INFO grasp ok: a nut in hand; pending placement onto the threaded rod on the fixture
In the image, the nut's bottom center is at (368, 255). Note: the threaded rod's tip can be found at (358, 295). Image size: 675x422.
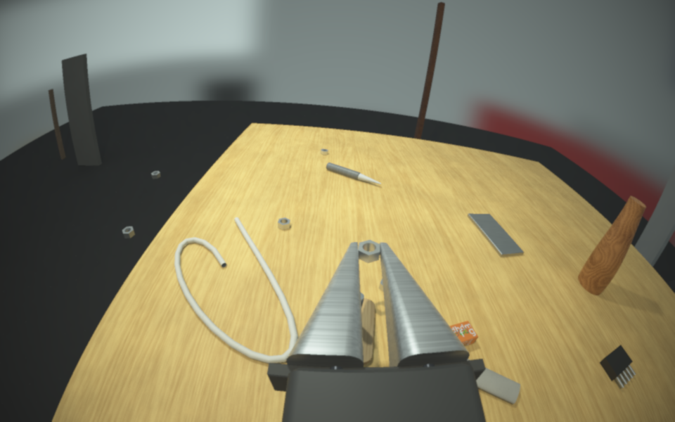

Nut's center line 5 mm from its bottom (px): (369, 249)
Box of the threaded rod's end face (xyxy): [353, 291, 364, 300]
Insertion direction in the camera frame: [-0.11, 0.84, 0.53]
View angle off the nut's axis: 48.9°
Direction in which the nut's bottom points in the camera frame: [0.00, 0.84, 0.54]
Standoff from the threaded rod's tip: 37 mm
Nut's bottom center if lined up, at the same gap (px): (368, 256)
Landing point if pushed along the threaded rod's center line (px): (359, 295)
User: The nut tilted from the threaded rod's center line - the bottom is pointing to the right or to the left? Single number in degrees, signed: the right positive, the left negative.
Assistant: +5.7
